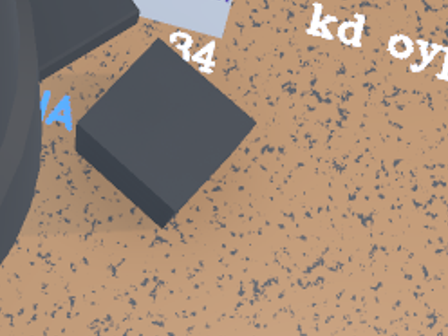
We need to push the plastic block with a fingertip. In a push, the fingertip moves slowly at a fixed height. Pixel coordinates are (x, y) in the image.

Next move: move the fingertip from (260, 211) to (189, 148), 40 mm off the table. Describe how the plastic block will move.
It slides along with almost no turn.
